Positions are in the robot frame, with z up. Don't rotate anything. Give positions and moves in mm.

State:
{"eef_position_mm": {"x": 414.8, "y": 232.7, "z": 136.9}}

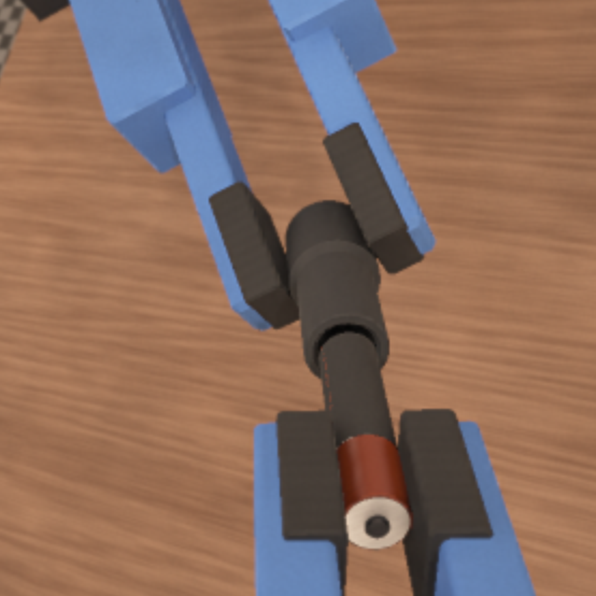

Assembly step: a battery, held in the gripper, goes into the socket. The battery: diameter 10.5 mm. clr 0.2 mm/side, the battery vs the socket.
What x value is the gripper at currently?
414.8 mm
